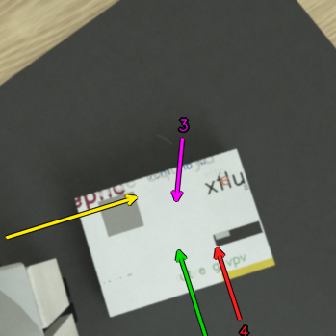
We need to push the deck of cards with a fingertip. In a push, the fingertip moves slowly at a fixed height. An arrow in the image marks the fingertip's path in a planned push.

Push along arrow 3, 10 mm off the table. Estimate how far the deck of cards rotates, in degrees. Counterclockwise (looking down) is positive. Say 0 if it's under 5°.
0
